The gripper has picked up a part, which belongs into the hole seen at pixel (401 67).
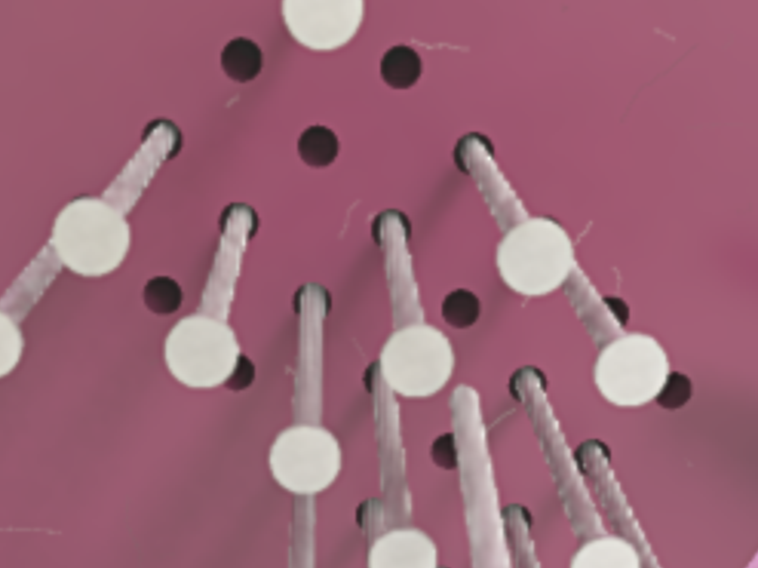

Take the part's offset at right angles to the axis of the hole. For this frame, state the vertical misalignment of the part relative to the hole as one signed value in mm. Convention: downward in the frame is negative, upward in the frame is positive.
-22.2 mm
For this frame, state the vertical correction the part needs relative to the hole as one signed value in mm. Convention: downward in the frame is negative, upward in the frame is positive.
+22.2 mm
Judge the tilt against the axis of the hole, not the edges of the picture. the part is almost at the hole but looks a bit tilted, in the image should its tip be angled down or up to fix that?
its tip should be angled down.
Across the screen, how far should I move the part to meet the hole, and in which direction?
4.2 mm to the left
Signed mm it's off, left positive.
-4.2 mm
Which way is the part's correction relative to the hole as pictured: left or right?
Left
